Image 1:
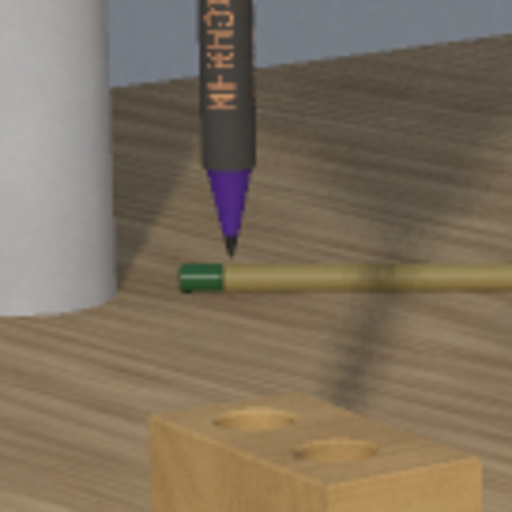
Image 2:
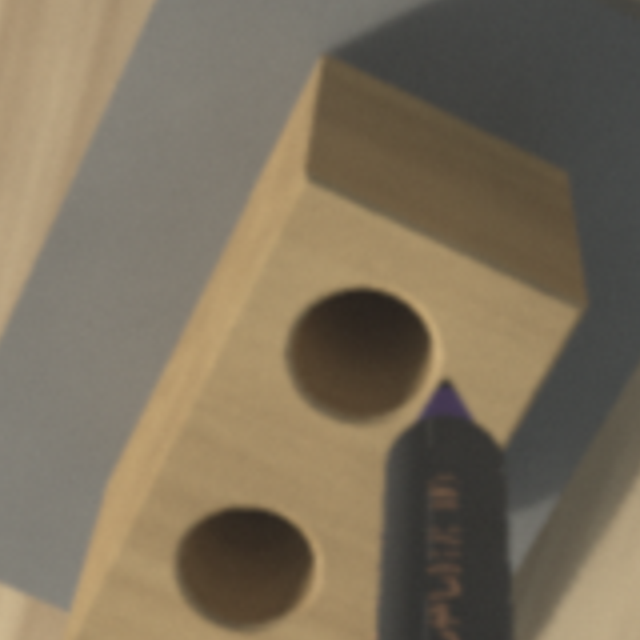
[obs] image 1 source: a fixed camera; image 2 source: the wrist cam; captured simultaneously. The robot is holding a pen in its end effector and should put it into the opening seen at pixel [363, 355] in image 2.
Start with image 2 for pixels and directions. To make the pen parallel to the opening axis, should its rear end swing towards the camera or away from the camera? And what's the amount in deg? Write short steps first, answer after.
If it were straight, the pen would be seen about 24° from end-on
It's seen about 25° from end-on
Its rear end leans 25 - 24 = 1° away from the camera, so its leading end points towards the camera
=> towards, 1°
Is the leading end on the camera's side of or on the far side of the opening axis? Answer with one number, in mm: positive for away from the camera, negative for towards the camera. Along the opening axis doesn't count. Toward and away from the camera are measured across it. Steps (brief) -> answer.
Image 2: leading end at [445, 382], opening at [363, 355]
Image 1: leading end at [231, 256], opening at [255, 419]
Let g be the gap along the axis, d the offset away from image 2's camera, and s the offset to the right in image 2
s ≈ 7.9 mm
In image 2 it looks 1.8 mm out along the axis: 0.4 g + 0.91 d - 0.04 s = 1.8
In image 1 it looks 30.1 mm out along the axis: 0.97 g - 0.14 d + 0.2 s = 30.1
Solving: g = 28.0 mm, d = -10.0 mm
=> -10.0
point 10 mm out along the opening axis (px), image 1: [253, 366]
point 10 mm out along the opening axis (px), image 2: [360, 397]
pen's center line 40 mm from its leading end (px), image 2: [444, 613]
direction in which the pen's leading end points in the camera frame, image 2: [0.00, -0.45, 0.90]
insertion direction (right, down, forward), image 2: [0.00, -0.44, 0.90]
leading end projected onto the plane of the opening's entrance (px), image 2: [444, 266]
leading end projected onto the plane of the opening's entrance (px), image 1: [234, 403]
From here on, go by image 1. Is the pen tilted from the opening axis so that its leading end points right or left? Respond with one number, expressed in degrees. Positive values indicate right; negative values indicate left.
0
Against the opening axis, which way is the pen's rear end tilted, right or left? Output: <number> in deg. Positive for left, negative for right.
0
